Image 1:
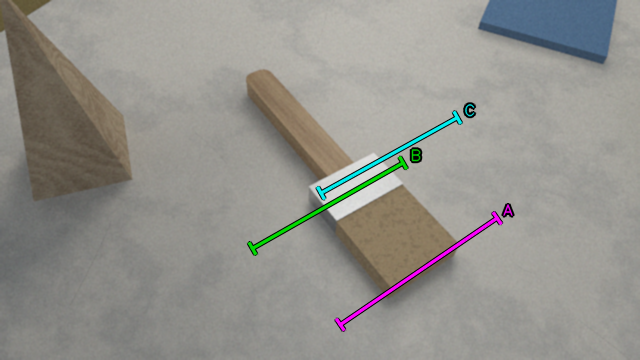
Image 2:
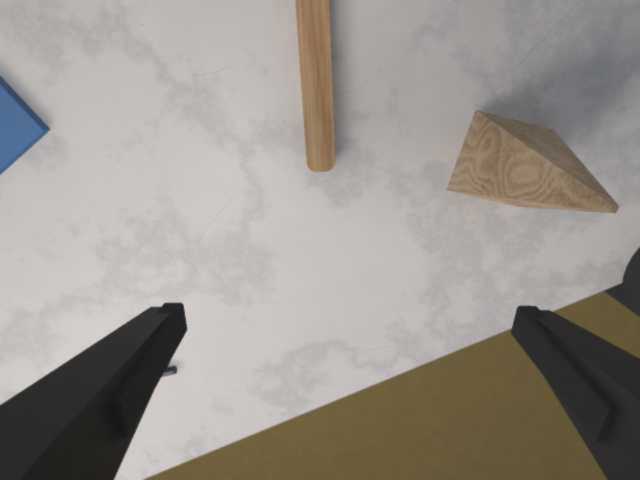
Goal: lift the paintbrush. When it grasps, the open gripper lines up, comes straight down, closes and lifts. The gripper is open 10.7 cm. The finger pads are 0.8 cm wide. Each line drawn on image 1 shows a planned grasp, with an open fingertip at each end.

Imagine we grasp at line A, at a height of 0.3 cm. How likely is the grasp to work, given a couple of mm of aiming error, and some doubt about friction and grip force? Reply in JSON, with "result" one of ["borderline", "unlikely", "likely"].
{"result": "likely"}
